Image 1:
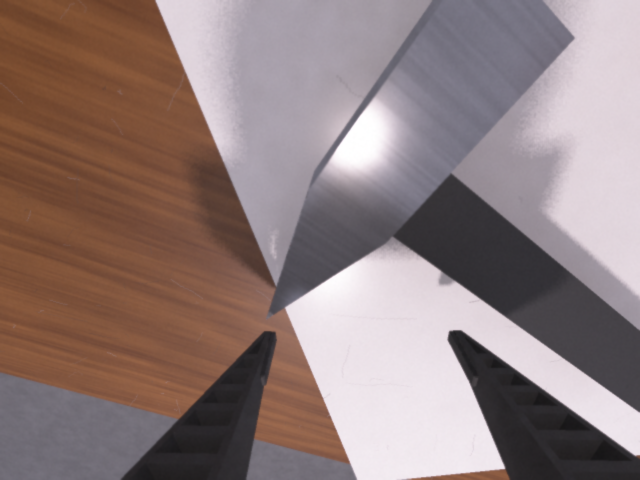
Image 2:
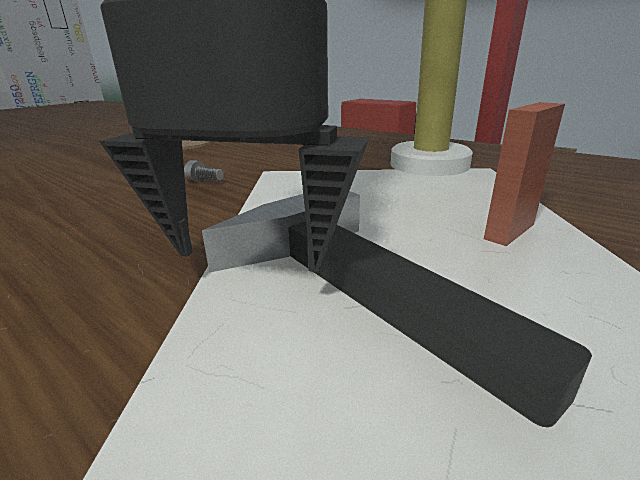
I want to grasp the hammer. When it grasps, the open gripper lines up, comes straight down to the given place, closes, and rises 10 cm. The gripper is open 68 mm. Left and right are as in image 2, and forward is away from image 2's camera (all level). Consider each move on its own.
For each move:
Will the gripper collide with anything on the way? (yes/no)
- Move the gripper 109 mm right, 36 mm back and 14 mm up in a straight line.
no
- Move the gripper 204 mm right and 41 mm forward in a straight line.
yes
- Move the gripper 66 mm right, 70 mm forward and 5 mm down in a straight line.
yes
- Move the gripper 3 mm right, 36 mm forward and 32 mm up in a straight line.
no
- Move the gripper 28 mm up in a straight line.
no
